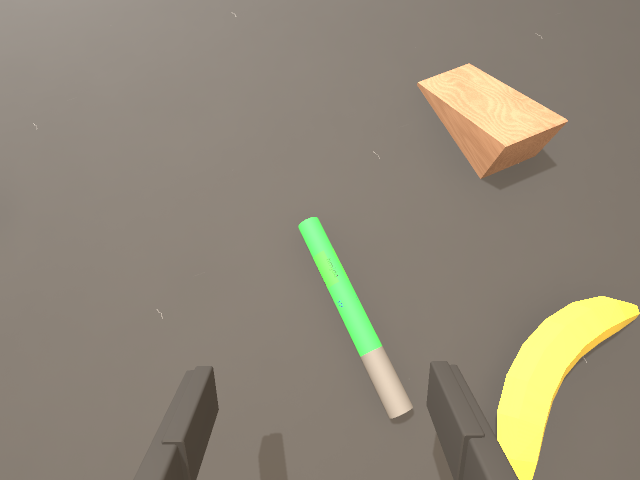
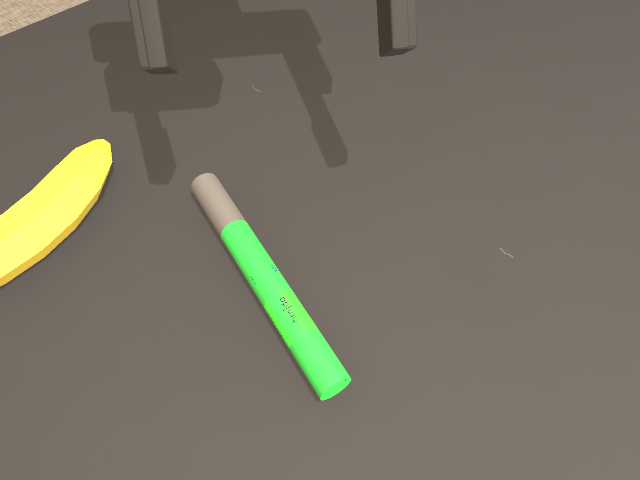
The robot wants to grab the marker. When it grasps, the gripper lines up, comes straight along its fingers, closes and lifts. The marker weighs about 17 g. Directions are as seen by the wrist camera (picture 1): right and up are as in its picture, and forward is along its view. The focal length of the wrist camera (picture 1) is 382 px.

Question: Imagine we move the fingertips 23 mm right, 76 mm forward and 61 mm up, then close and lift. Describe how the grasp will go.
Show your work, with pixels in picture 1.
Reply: Open fingertips: (286, 241) and (430, 238)
Their height above the table: 45 mm
Way in: clear.
Between the pads: nothing. They close 30 mm short of it.
Answer: The fingers miss it, and close on air.

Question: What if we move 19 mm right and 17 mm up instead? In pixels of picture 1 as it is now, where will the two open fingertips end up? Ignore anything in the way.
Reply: (262, 348) and (473, 343)

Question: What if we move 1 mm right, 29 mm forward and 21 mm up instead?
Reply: (233, 323) and (412, 319)

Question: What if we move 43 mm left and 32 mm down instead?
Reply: (114, 464) and (325, 460)

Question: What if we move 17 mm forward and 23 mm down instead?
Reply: (226, 423) and (417, 419)
